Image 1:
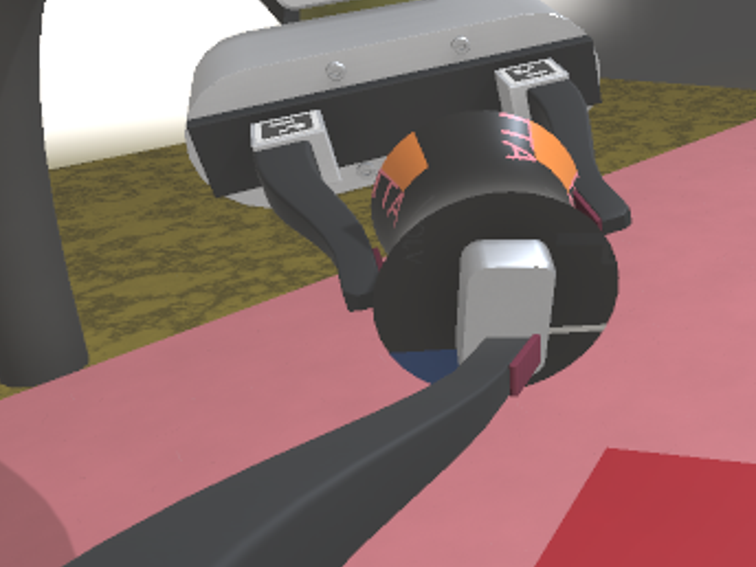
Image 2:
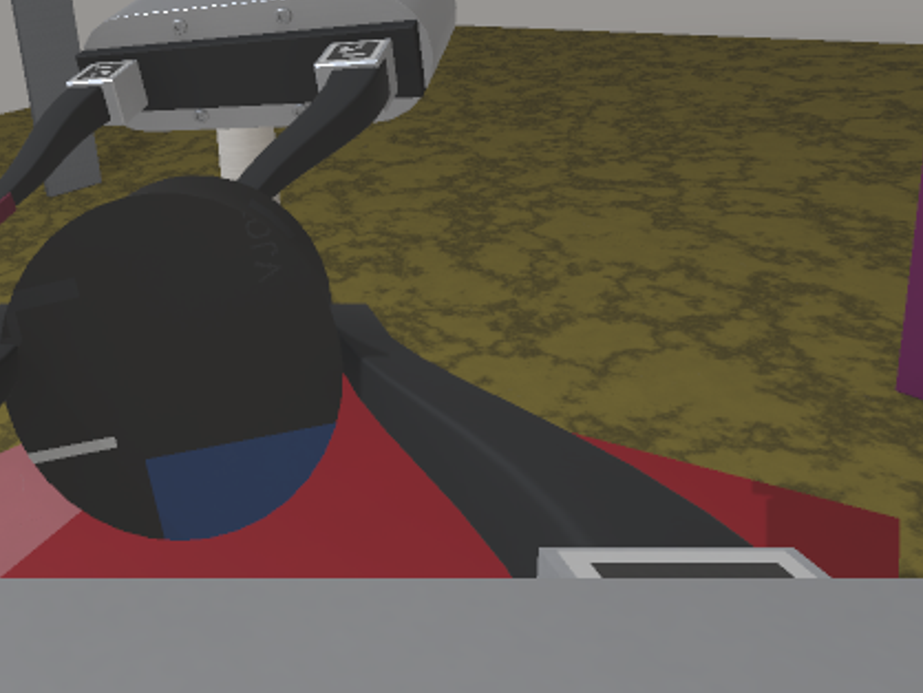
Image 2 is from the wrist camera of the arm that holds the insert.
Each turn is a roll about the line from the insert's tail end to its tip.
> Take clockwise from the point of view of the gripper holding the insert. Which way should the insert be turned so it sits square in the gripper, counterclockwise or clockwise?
clockwise
